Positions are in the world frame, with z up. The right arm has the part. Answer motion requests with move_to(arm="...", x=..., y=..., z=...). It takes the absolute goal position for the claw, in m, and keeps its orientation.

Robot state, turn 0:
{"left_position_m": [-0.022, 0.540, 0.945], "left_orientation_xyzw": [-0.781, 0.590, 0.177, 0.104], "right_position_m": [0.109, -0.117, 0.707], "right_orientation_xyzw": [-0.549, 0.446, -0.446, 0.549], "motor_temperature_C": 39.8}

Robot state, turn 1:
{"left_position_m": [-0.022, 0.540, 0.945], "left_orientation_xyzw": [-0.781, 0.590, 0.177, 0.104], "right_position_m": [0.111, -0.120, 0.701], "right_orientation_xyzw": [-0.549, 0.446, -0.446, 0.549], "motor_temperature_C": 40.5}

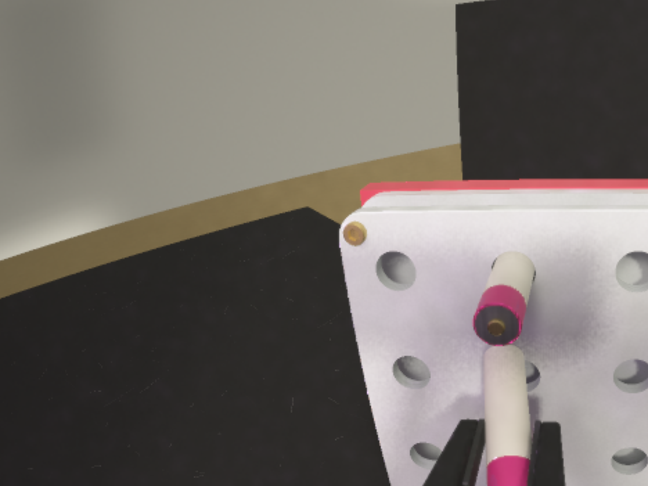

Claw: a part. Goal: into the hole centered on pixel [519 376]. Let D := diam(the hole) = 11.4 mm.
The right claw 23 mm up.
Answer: move_to(arm="right", x=0.111, y=-0.120, z=0.724)
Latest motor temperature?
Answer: 40.5 C
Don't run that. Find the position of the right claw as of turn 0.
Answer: [0.109, -0.117, 0.707]
